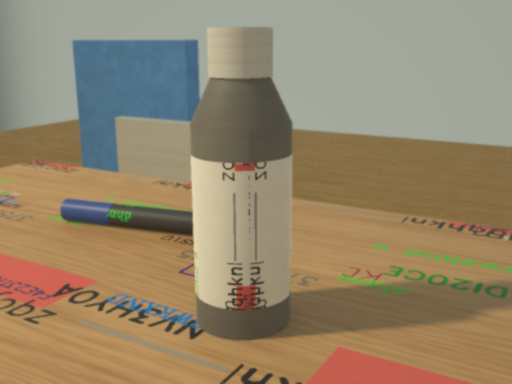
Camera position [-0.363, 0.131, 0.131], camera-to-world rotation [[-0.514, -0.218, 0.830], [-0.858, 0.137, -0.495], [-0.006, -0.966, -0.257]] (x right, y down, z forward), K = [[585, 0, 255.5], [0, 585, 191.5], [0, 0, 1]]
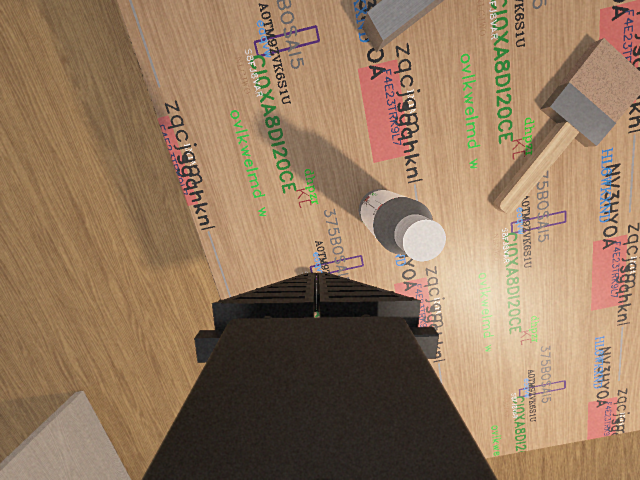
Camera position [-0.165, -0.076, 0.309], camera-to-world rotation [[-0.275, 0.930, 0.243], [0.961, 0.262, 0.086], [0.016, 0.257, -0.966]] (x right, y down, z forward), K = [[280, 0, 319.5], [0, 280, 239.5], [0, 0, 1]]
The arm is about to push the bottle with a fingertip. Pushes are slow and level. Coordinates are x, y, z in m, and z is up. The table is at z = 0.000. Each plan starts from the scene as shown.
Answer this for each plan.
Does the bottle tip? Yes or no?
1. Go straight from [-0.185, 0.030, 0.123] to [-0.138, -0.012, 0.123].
Yes
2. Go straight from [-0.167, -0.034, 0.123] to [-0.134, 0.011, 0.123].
Yes
